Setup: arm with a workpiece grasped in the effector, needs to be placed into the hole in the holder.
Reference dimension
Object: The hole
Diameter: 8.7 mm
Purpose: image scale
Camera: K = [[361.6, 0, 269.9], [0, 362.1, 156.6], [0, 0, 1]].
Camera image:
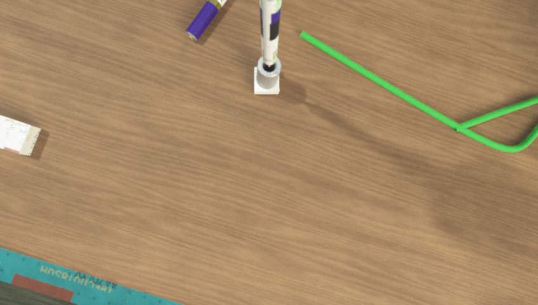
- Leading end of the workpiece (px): (269, 66)
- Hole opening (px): (269, 65)
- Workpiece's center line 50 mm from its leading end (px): (269, 37)
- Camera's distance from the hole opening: 23.7 cm
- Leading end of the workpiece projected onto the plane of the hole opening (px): (268, 69)
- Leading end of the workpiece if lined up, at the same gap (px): (270, 61)
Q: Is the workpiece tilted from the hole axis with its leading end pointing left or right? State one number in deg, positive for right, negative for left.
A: 3
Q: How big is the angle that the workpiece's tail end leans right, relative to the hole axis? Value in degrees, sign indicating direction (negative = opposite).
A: -3
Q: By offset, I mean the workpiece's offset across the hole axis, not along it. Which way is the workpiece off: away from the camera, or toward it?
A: toward
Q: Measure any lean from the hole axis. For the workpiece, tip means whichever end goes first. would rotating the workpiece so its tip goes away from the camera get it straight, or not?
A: no
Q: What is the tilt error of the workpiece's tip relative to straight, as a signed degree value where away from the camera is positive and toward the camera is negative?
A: +5°
